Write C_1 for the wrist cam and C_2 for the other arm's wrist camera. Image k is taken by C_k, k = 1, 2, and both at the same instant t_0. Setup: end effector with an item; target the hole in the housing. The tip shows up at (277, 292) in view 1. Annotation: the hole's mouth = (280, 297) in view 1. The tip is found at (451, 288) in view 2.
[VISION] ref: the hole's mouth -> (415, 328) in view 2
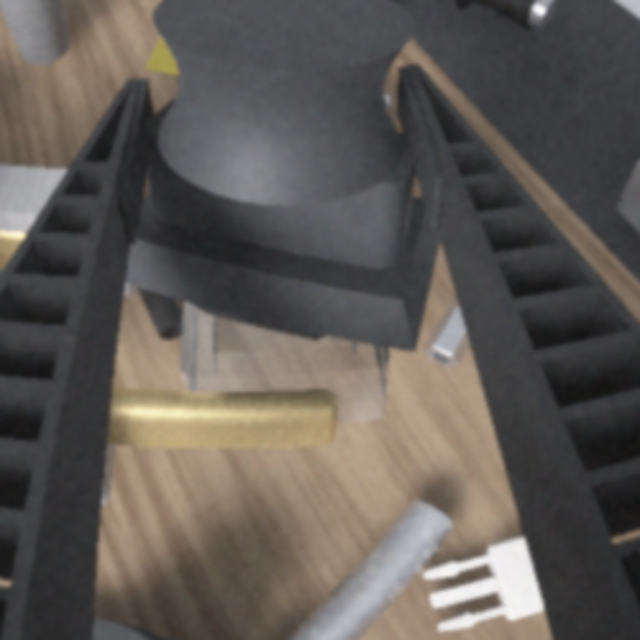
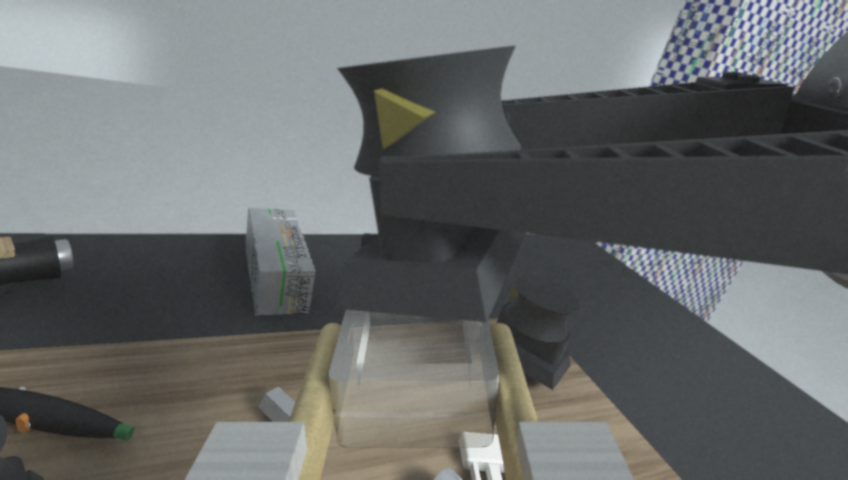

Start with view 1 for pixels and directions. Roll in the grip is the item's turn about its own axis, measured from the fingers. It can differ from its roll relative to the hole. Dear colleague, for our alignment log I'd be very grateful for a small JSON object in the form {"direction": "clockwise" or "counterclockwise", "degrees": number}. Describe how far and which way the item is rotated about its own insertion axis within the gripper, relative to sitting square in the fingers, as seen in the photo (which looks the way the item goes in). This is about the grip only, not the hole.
{"direction": "clockwise", "degrees": 20}

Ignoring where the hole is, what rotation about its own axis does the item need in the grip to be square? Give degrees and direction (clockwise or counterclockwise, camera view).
20° counterclockwise

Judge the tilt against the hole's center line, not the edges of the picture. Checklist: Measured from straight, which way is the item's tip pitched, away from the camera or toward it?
The tip is pitched 7° toward the camera.

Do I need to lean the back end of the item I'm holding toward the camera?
Yes.

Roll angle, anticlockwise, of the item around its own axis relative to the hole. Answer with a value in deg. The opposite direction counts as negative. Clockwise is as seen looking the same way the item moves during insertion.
-20

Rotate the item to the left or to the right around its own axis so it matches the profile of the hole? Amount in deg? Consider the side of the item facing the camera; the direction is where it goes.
right, 20 deg

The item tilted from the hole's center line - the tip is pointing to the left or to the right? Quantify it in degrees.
left, 4 deg

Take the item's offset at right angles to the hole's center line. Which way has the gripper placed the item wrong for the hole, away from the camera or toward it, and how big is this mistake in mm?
Toward the camera, 10 mm.

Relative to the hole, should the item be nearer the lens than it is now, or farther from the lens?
Farther

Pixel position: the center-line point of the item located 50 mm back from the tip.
(281, 66)

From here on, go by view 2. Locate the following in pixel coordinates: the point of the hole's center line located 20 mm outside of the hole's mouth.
(414, 266)

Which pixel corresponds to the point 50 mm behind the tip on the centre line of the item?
(430, 97)

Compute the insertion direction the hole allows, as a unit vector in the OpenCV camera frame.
[0.00, 0.91, 0.42]

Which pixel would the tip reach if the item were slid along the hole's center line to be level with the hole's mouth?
(450, 329)

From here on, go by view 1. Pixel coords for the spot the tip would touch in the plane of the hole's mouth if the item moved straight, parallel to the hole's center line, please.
(281, 332)
